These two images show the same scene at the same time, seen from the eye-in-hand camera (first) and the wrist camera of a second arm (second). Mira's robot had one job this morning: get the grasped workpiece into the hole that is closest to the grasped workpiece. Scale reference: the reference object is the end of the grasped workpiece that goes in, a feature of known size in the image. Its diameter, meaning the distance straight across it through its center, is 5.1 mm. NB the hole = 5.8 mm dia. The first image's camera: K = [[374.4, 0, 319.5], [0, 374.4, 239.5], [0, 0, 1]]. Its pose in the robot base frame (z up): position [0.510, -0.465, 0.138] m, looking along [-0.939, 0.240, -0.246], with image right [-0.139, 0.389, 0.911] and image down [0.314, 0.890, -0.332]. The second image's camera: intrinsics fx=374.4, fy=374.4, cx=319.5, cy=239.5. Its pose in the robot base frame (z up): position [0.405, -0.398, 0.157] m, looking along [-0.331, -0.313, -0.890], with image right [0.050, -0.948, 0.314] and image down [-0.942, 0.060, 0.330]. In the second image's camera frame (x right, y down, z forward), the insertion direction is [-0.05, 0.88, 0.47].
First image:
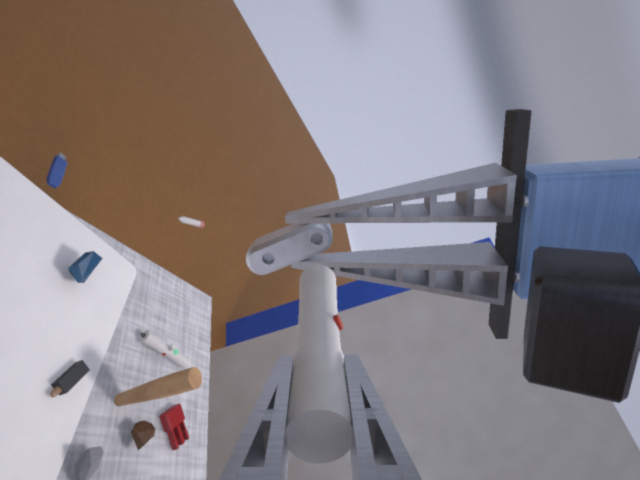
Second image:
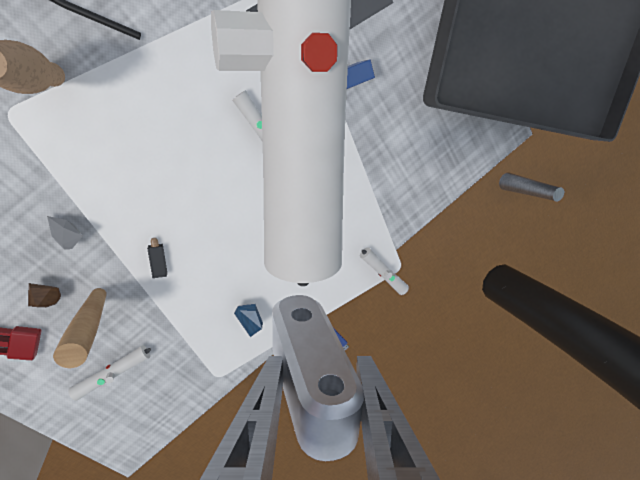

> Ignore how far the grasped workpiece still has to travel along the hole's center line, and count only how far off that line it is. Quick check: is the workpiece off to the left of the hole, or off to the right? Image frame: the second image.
It's off to the left.
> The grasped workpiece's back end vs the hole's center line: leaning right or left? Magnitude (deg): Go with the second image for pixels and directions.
Left, 1°
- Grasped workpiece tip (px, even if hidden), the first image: (317, 275)
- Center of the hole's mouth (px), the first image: (316, 239)
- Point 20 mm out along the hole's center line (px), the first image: (317, 253)
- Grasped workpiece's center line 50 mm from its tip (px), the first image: (318, 352)
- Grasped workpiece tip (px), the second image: (303, 283)
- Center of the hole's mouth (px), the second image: (331, 384)
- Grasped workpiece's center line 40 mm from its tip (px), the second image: (304, 44)
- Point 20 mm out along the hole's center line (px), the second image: (337, 313)
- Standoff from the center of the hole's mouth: 26.6 mm
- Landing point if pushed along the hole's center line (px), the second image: (299, 382)
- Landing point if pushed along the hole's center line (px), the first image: (317, 253)
